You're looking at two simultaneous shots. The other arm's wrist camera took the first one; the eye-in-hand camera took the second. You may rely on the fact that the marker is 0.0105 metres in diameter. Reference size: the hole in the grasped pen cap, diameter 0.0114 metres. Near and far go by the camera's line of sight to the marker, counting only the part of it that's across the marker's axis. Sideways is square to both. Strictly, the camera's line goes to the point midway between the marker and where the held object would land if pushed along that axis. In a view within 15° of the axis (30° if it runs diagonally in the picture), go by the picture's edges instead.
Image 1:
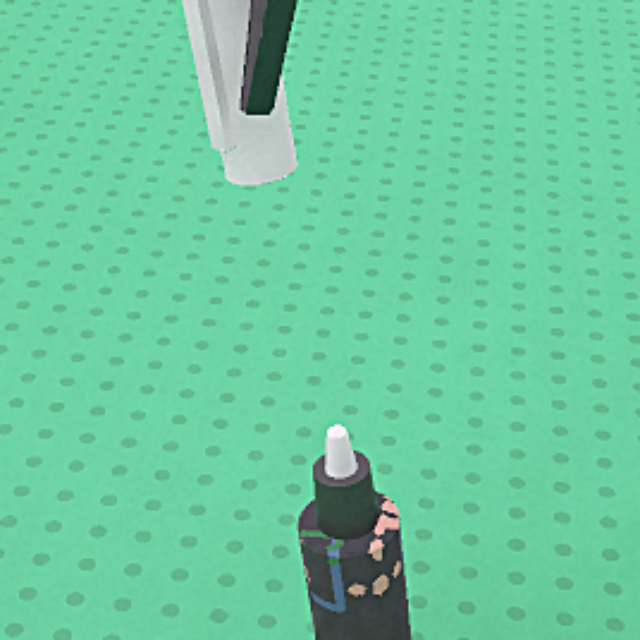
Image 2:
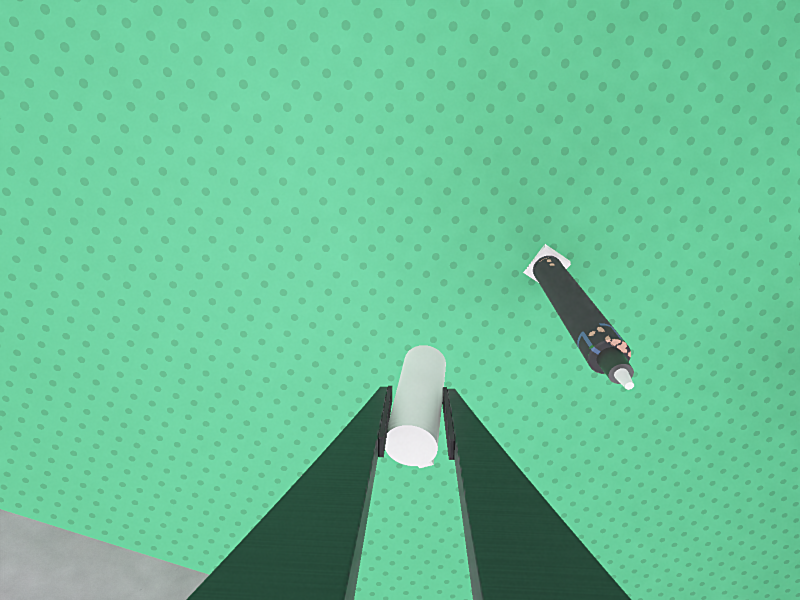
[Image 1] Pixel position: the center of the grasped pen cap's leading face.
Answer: (261, 171)
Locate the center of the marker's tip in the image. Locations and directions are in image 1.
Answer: (336, 431)
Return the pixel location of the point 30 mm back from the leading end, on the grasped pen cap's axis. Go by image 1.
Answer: (234, 22)
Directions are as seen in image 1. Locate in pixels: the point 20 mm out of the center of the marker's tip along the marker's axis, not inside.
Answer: (322, 327)
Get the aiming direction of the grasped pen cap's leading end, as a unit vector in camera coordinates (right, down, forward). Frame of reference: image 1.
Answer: [0.17, 0.83, 0.53]
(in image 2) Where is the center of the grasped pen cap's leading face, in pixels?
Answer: (425, 362)
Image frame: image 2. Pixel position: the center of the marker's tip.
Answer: (629, 385)
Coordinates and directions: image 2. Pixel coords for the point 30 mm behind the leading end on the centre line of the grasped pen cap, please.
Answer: (414, 421)
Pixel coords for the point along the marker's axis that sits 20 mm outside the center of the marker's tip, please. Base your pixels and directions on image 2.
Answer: (655, 423)
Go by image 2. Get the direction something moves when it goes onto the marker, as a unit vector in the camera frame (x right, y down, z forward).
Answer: [0.05, -0.44, 0.90]
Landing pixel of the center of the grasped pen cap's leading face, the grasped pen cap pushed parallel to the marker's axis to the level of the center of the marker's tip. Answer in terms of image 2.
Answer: (425, 350)
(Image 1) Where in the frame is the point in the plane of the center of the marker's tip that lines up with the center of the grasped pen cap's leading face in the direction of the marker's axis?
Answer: (266, 205)
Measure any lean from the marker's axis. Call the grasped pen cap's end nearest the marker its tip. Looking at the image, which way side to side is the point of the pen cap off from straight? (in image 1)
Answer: Right
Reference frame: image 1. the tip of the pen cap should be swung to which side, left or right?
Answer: left
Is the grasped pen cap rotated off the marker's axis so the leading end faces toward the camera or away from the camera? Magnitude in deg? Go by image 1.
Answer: Toward, 6°
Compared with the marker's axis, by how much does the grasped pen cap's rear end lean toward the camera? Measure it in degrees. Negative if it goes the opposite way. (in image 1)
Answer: -6
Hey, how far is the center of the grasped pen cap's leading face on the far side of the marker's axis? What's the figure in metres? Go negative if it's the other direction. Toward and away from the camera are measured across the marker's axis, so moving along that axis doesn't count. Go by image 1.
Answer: 0.0771
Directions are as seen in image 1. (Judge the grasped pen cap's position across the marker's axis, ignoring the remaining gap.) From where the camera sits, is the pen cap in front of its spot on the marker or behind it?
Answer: behind
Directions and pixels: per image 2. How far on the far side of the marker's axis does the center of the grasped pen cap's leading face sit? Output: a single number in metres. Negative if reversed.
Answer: -0.0431
